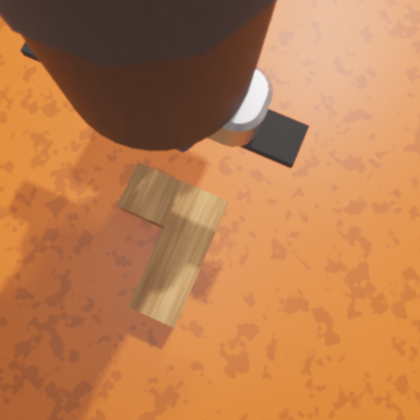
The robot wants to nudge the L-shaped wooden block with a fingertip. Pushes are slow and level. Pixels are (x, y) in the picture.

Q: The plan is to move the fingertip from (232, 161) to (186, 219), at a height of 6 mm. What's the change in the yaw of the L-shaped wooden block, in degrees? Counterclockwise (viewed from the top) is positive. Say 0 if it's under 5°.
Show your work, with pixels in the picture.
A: In the picture, it goes mostly down.
The center of mass is at (172, 237).
The push's line passes through the center of mass.
Pushing down, through the center of mass, slides it with almost no turn.
Answer: 0
